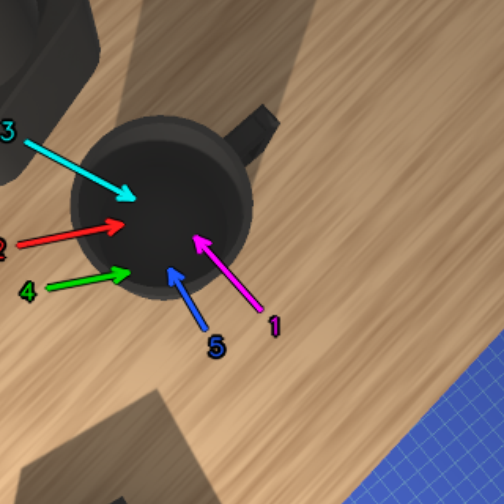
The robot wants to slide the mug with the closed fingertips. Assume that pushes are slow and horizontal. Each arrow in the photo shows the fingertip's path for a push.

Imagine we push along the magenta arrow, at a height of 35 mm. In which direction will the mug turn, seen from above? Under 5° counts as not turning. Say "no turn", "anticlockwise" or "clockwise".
no turn
